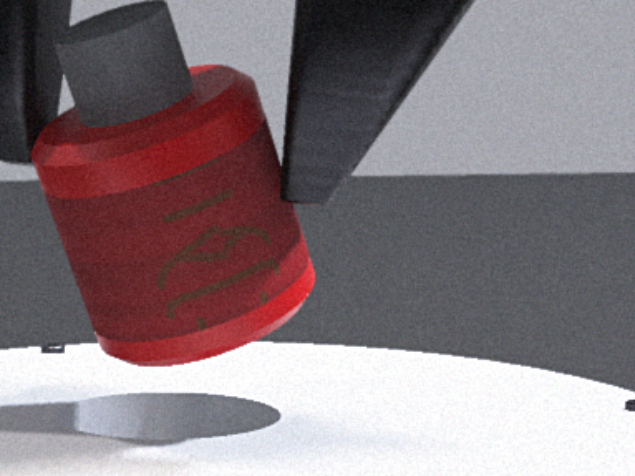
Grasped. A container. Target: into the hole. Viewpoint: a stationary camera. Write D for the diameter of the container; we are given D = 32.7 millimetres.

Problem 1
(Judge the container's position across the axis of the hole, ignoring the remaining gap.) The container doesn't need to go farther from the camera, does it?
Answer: Yes, it does.
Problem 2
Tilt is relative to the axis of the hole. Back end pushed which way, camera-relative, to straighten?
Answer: Away from the camera.
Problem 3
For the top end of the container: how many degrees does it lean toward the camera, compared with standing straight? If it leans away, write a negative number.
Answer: +12°
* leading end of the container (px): (210, 320)
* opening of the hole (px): (167, 414)
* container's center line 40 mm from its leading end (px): (122, 60)
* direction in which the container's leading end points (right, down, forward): [0.30, 0.87, 0.38]
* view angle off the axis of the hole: 78°
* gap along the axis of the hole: 14.7 mm
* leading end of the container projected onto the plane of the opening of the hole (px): (209, 419)
